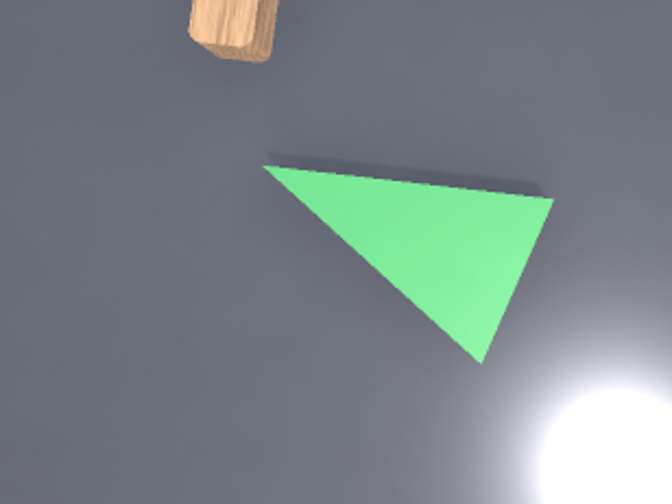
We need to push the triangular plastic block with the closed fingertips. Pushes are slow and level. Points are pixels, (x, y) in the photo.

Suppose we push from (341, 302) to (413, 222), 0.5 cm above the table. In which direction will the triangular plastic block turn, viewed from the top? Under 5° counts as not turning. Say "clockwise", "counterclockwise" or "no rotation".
clockwise
